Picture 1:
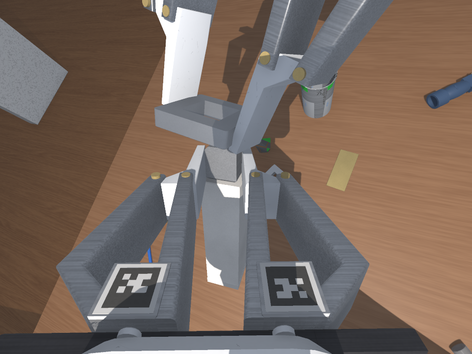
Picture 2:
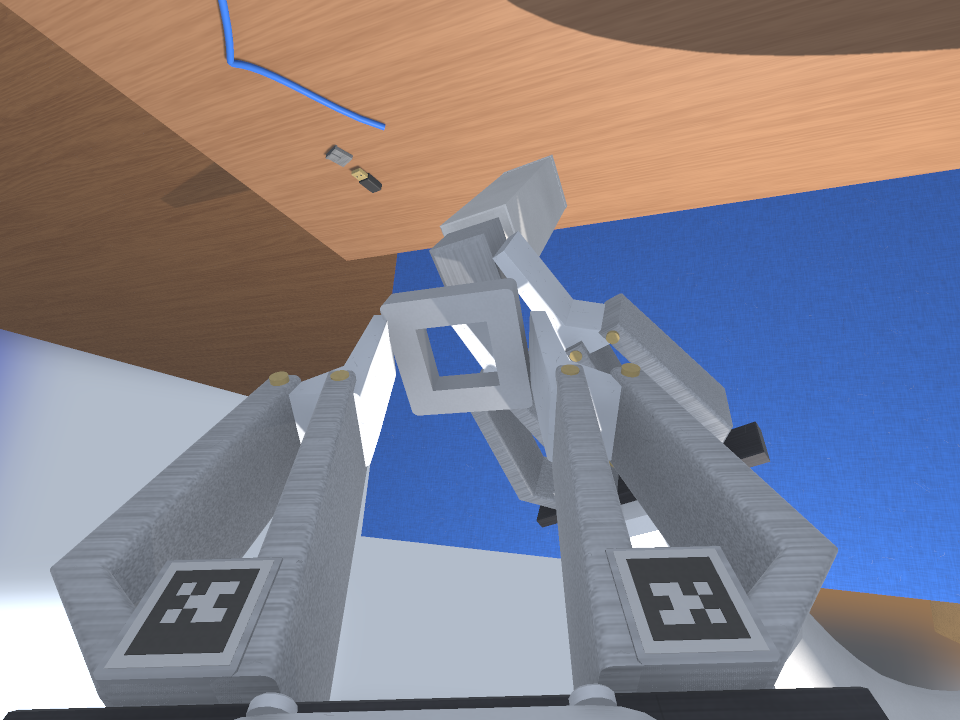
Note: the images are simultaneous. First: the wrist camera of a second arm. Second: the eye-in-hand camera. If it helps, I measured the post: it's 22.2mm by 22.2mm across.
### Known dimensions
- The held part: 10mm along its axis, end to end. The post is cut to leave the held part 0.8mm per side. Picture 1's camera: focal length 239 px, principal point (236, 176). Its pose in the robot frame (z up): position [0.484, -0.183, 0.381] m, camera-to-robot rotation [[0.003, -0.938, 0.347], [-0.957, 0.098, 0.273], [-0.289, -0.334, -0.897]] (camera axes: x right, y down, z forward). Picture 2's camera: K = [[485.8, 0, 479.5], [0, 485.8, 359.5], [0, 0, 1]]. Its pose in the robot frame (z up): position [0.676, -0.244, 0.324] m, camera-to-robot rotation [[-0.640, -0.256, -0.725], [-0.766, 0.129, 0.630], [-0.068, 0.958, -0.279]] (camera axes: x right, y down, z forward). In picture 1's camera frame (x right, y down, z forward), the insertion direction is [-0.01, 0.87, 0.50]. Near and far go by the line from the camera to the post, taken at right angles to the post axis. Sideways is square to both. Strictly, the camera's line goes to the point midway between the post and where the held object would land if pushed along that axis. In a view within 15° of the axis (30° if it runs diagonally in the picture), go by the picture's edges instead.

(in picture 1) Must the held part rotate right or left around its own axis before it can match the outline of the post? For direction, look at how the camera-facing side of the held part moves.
right
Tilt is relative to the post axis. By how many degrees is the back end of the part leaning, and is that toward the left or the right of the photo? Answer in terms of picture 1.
7°, toward the right.
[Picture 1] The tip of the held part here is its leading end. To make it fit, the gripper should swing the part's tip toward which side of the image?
Right
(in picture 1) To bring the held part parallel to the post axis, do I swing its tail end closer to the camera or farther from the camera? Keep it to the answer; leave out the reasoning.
farther
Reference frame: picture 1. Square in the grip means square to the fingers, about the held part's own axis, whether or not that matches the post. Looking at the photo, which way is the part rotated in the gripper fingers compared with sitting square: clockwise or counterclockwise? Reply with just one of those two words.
counterclockwise
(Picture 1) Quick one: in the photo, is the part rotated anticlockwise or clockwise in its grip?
It's rotated anticlockwise in its grip.
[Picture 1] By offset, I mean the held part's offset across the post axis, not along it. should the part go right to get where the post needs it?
yes
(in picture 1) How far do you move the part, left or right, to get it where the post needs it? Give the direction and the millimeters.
9.2 mm right
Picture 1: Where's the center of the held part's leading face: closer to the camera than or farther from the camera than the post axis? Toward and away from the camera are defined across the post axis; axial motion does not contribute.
closer
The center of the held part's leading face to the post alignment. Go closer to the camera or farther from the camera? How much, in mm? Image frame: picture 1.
farther, 17.1 mm
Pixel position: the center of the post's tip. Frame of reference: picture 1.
(225, 143)
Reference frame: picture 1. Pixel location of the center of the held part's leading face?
(210, 125)
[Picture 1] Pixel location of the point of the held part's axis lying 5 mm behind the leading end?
(210, 117)
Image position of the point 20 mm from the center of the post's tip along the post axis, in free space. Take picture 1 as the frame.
(225, 113)
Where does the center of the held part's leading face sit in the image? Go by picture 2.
(463, 344)
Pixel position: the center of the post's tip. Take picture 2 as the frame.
(465, 273)
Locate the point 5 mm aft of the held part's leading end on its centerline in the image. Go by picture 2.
(461, 351)
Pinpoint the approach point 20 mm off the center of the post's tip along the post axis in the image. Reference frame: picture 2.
(446, 295)
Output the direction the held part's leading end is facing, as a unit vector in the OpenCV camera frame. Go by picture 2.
[0.16, -0.50, 0.85]
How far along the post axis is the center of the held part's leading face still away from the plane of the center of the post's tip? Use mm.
17.7 mm
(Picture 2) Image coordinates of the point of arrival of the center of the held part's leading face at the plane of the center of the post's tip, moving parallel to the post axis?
(478, 321)
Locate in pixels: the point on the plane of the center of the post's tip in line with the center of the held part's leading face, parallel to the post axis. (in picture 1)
(211, 154)
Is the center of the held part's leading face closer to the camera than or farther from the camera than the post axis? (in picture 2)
farther
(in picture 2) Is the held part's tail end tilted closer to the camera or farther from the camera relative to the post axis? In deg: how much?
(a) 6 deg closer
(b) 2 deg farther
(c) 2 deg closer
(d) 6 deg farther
a
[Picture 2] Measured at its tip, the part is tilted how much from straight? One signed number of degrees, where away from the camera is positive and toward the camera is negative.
+6°
